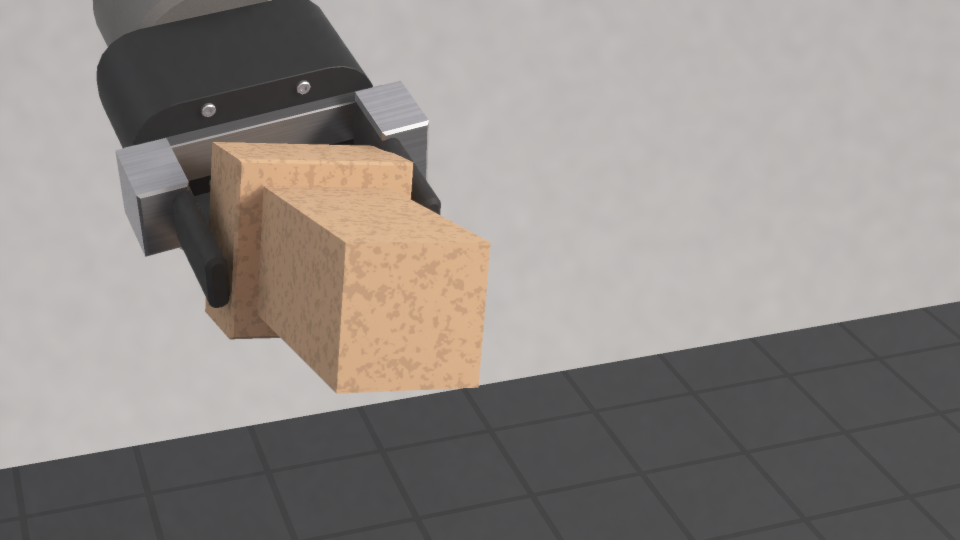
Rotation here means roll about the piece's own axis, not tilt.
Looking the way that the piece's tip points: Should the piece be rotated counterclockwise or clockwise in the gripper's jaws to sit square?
Clockwise
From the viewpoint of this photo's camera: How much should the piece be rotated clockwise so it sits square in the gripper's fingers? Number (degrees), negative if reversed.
-15
